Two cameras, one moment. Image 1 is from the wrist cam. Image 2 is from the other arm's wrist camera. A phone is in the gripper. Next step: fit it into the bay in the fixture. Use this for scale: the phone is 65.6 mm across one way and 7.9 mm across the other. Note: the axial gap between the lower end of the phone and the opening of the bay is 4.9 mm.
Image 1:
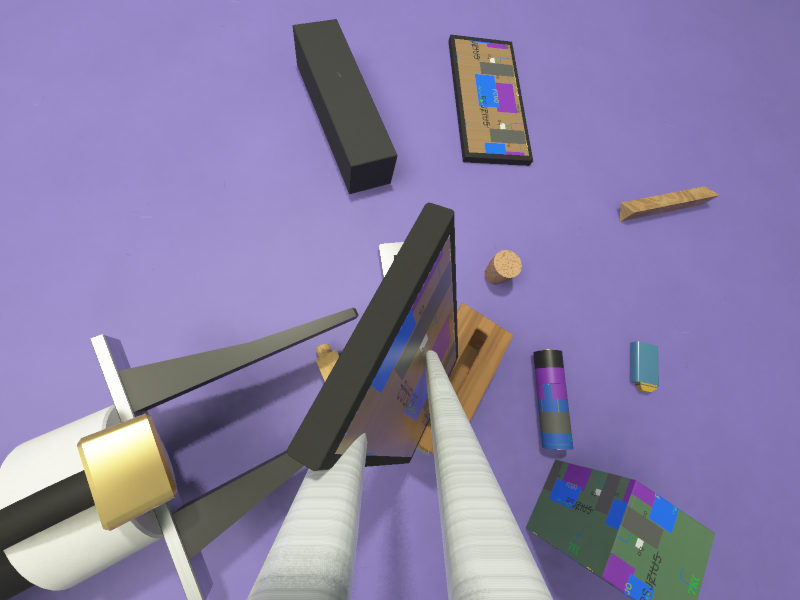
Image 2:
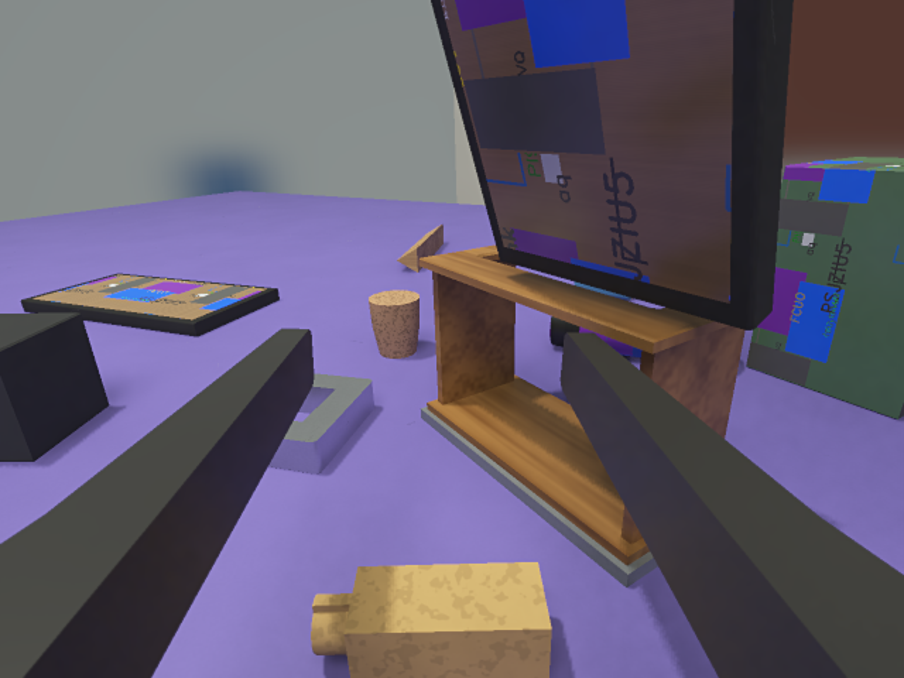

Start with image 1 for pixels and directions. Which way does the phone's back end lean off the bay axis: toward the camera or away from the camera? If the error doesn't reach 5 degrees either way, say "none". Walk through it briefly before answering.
Tip at [428, 404]
50 mm back along its center line: [419, 389]
If it were straight, that would be at [456, 404]
The difference has a component of 32.2 px toward the camera
At about 2.2 px/mm, that's 32.2 / 2.2 = 14.6 mm
Its back end leans asin(14.6 / 50) = 17° that way, so its tip points away from the camera
Answer: toward

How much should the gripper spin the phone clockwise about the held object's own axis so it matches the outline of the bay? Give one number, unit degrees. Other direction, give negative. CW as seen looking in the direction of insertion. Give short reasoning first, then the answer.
Across its tip, its midline runs from [402, 460] to [452, 352]
Matched to the bay, that would run from [398, 458] to [456, 354]
So it's rolled about 4° counterclockwise
Answer: 4

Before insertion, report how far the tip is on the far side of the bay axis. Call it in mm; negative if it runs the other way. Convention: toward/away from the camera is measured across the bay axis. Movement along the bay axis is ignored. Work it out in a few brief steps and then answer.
Image 1: tip at [428, 404], bay at [458, 377]
Image 2: tip at [609, 280], bay at [562, 274]
Let g be the gap along the axis, d the offset away from image 1's camera, and s the offset downward in image 1
s ≈ 13.0 mm
In image 1 it looks -19.7 mm out along the axis: 0.32 g + 0.94 d - 0.08 s = -19.7
In image 2 it looks -1.1 mm out along the axis: 0.97 g + 0.26 d - 0.03 s = -1.1
Solving: g = 5.0 mm, d = -21.6 mm
Answer: -21.6

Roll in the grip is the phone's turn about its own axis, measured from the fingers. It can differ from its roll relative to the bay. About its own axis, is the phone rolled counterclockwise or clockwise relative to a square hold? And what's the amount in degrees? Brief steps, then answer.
Across its tip, its midline runs from [402, 460] to [452, 352]
Square in the fingers, that would run from [430, 468] to [427, 348]
So it's rolled about 27° clockwise
Answer: clockwise, 27 degrees

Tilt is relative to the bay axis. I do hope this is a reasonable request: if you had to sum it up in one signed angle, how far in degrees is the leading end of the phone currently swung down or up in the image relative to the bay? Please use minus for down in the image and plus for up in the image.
-10°

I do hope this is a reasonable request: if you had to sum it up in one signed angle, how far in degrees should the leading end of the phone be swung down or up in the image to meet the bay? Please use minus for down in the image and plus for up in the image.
+10°
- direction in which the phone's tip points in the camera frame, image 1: [0.15, 0.39, 0.91]
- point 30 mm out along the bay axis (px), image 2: [568, 156]
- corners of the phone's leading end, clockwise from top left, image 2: [498, 260], [518, 246], [775, 309], [752, 332]
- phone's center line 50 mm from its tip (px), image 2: [576, 31]
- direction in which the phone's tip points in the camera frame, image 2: [0.29, 0.78, 0.56]
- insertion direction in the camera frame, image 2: [0.03, 0.93, 0.37]
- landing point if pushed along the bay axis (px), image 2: [608, 301]
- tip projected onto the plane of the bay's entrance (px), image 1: [426, 404]
